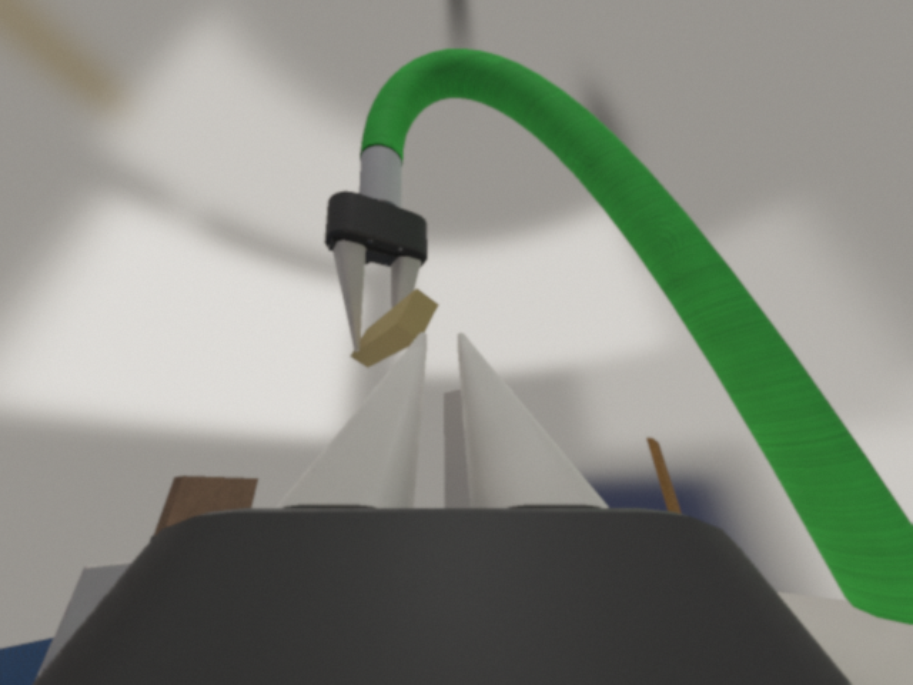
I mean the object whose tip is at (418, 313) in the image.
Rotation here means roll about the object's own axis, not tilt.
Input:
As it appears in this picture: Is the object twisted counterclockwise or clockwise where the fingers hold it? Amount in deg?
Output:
Clockwise, 28.1°
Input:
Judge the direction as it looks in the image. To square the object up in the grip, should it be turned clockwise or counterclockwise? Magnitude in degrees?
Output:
Counterclockwise, 28.1°
